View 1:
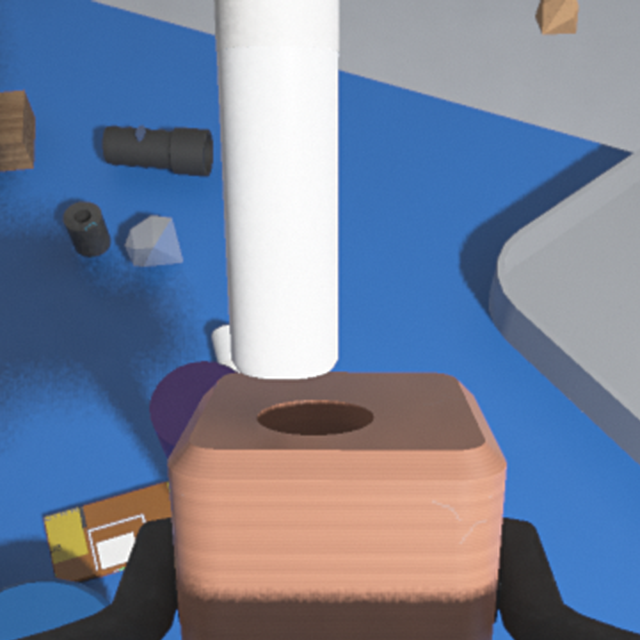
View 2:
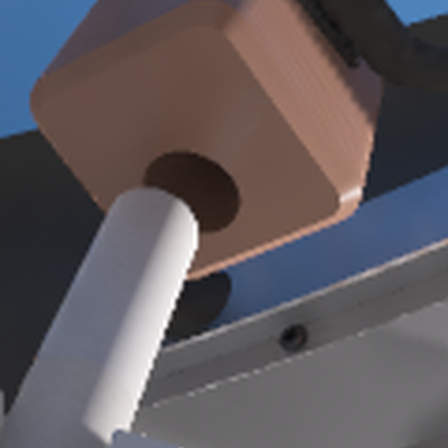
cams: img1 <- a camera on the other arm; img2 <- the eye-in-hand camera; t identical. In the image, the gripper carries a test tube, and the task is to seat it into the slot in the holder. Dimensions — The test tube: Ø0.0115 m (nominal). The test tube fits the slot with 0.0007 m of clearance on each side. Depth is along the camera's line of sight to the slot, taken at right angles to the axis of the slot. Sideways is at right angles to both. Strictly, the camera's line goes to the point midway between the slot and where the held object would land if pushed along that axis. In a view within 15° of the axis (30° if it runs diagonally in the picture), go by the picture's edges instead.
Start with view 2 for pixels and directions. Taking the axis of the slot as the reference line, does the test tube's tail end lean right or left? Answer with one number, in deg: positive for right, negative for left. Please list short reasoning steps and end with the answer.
Leading end at (156, 221)
30 mm back along its center line: (82, 390)
If it were straight, that would be at (82, 390)
The difference has a component of 0.0 px left
At about 9.76 px/mm, that's 0.0 / 9.76 = 0.0 mm
Its tail end leans asin(0.0 / 30) = 0° that way
Answer: 0

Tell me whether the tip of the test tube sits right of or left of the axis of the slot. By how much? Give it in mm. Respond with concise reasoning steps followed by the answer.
Leading end at (156, 221), slot at (191, 193)
Gap along the axis ≈ 5.4 mm
Pushed straight in, it lands at (167, 196)
Its miss has a component of 20.7 px left
Scale that way ≈ 7.88 px/mm
Offset = 20.7 / 7.88 = 2.6 mm
Answer: 2.6 mm left

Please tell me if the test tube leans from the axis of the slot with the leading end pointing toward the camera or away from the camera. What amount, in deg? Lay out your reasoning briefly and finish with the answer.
If it were straight, the test tube would be seen about 42° from end-on
It's seen about 42° from end-on
Its tail end leans 42 - 42 = 0°
Answer: 0°

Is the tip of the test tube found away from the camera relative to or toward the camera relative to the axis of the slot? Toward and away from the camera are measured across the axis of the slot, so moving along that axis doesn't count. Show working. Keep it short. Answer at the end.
View 2: leading end at (156, 221), slot at (191, 193)
View 1: leading end at (284, 366), slot at (315, 416)
Let g be the gap along the axis, d the offset away from view 2's camera, and s the offset to the right in view 2
s ≈ -2.6 mm
In view 2 it looks 5.1 mm out along the axis: 0.64 g + 0.77 d + 0.01 s = 5.1
In view 1 it looks 5.4 mm out along the axis: 0.95 g - 0.16 d - 0.25 s = 5.4
Solving: g = 5.4 mm, d = 2.2 mm
Answer: away
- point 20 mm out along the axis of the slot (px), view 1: (313, 227)
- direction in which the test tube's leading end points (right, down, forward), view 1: [0.00, 0.93, 0.37]
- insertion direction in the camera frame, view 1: [0.00, 0.93, 0.37]
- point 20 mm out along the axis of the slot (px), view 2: (149, 294)
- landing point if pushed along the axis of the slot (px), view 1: (285, 414)
